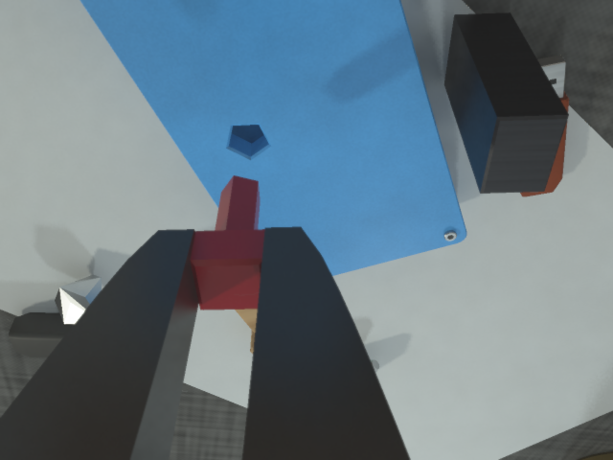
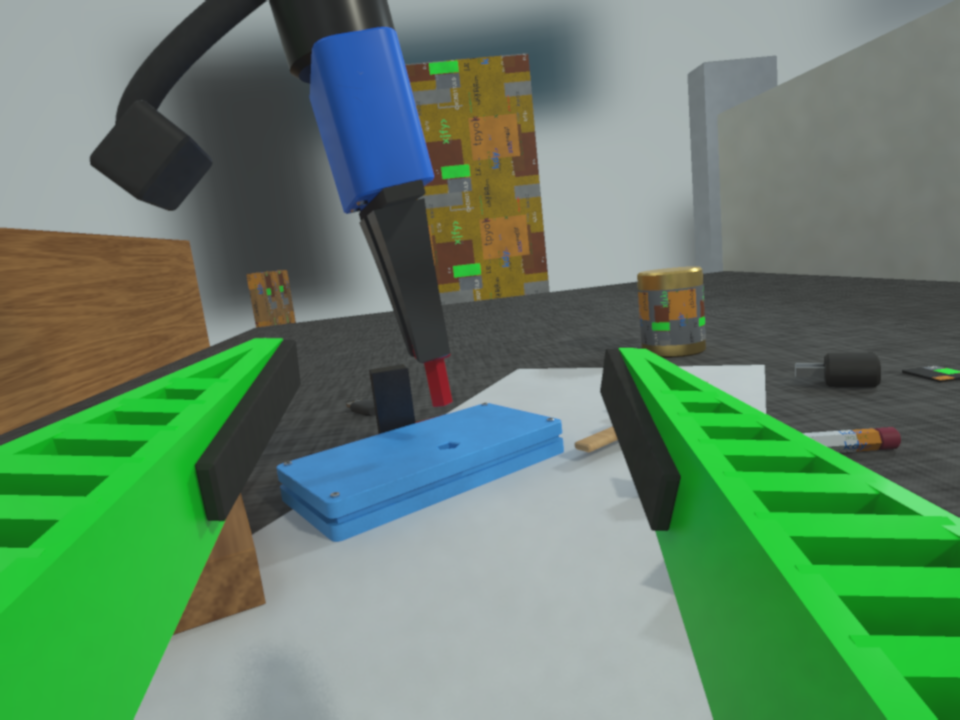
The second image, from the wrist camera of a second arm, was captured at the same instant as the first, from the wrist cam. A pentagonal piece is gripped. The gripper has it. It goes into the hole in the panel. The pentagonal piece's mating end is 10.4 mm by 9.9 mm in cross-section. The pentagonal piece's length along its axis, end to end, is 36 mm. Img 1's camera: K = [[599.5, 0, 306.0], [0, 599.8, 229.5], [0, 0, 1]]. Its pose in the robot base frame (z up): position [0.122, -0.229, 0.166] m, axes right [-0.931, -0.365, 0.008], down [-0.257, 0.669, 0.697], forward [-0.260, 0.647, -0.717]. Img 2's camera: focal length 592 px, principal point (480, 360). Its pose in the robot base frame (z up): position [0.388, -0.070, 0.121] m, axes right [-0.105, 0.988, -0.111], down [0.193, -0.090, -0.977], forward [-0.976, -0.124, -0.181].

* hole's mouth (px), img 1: (247, 140)
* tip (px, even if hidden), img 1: (242, 190)
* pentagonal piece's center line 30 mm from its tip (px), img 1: (232, 270)
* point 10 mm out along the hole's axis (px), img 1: (245, 162)
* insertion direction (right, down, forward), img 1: [-0.01, -0.70, 0.72]
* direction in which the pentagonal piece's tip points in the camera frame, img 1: [-0.01, -0.64, 0.77]
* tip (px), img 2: (442, 404)
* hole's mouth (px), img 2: (447, 445)
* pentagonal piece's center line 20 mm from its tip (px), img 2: (434, 366)
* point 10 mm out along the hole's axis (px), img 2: (445, 426)
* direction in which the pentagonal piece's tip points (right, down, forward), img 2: [0.18, 0.96, 0.20]
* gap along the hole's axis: 22.1 mm
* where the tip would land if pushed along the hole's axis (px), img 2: (447, 445)
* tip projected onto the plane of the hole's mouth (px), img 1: (247, 140)

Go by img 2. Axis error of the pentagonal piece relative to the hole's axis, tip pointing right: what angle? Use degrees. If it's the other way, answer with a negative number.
4

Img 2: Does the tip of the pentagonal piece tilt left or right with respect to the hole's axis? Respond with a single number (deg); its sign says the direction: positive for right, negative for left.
4

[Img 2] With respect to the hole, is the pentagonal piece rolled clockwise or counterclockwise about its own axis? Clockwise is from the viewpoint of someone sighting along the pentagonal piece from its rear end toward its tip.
clockwise
